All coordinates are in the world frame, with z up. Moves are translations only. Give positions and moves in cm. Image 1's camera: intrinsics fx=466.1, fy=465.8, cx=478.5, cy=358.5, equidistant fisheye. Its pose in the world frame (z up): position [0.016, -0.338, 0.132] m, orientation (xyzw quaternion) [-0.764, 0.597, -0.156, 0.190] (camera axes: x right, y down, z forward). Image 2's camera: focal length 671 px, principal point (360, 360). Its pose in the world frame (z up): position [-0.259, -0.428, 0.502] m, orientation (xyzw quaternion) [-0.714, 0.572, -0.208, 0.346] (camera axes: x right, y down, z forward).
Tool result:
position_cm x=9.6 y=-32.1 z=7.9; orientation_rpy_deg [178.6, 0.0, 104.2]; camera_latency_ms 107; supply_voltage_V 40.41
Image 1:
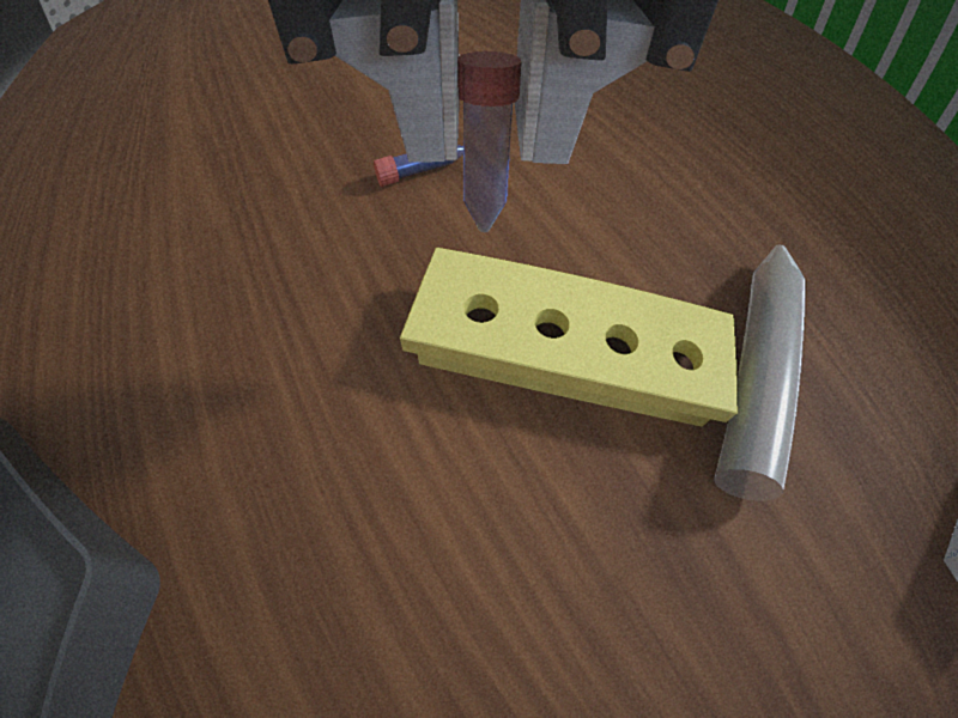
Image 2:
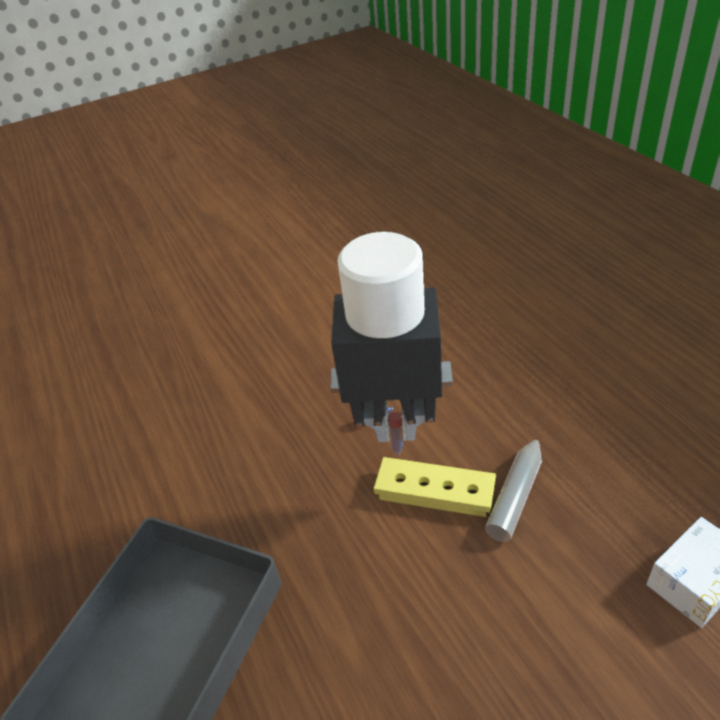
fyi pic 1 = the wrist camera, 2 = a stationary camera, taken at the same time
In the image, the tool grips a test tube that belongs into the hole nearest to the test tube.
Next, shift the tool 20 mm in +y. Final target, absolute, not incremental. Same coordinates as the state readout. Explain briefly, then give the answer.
Now at x=9.6 y=-32.1 z=7.9
Move by x=0.0 y=2.0 z=0.0
x: 9.6 + 0.0 = 9.6
y: -32.1 + 2.0 = -30.1
z: 7.9 + 0.0 = 7.9
Final answer: x=9.6 y=-30.1 z=7.9
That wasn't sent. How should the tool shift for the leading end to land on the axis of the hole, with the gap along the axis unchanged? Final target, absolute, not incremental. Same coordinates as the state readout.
x=9.7 y=-32.1 z=7.9
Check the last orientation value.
[178.6, 0.0, 104.2]
